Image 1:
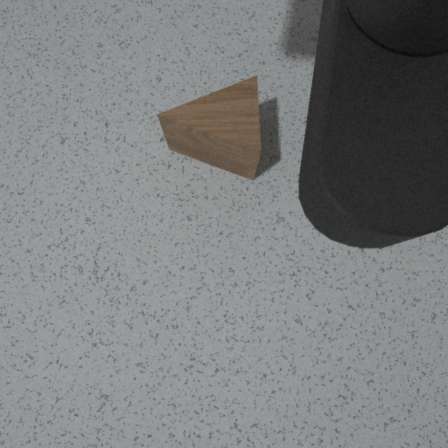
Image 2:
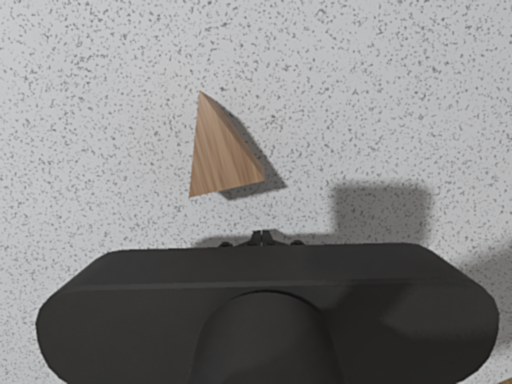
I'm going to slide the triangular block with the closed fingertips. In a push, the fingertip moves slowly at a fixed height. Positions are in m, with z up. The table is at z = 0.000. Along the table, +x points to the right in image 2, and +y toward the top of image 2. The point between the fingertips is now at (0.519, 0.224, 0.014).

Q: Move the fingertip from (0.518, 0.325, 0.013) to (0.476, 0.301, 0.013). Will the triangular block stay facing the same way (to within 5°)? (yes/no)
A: no
